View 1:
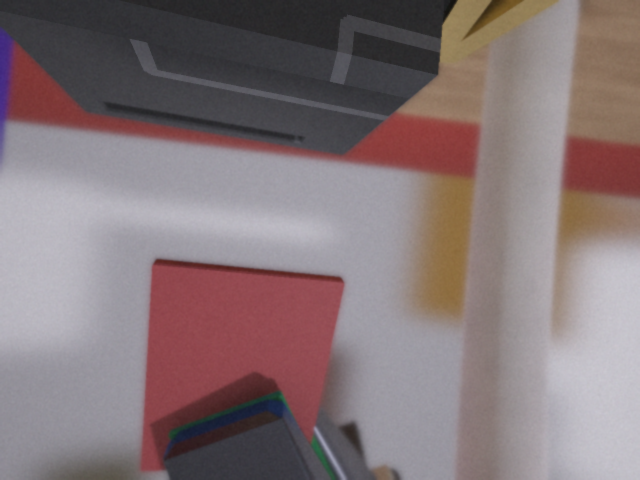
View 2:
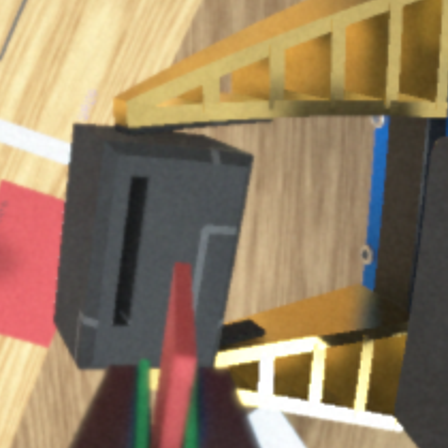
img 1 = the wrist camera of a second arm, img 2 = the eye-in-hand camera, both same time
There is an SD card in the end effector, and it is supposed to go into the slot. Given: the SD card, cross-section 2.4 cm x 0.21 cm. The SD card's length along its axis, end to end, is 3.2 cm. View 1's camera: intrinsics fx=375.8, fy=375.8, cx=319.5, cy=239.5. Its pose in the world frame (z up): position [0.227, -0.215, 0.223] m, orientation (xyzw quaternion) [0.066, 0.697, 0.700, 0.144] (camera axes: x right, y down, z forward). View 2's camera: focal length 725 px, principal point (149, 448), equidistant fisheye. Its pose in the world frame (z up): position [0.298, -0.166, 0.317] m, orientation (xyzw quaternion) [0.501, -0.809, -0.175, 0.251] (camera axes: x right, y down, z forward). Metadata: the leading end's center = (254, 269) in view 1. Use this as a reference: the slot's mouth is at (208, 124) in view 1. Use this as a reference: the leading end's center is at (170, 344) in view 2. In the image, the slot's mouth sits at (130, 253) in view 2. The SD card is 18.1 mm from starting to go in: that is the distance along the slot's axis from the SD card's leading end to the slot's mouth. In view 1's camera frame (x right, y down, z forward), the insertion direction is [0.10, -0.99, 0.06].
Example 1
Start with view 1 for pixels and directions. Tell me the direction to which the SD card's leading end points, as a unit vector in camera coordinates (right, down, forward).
[0.18, -0.94, -0.28]

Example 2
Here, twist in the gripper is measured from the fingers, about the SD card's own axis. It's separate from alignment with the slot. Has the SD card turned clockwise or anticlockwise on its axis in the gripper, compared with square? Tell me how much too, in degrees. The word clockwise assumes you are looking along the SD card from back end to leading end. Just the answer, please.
Clockwise, 6°

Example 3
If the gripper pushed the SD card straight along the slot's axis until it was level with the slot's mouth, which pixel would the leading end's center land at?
(268, 131)

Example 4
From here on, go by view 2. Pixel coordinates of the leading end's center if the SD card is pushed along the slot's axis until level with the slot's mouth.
(132, 298)

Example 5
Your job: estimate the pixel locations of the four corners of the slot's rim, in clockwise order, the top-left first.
(132, 176), (149, 177), (128, 324), (113, 324)

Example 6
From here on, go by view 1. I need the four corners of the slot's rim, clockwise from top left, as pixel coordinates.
(100, 101), (303, 137), (299, 143), (107, 110)

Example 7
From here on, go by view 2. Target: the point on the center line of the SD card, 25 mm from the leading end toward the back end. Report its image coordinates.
(168, 430)

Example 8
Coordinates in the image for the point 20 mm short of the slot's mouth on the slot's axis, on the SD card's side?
(174, 297)

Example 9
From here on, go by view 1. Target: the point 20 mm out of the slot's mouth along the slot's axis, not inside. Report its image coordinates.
(190, 279)

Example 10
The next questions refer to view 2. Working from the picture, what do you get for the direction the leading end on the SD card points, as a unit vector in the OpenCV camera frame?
[0.03, -0.51, 0.86]

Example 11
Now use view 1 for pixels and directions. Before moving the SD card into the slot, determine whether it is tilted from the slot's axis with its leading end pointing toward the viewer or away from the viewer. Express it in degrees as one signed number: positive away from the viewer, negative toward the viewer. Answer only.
-20

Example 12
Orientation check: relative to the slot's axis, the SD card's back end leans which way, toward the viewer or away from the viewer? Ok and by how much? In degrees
Away, 20°

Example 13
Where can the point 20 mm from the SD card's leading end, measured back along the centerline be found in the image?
(236, 399)
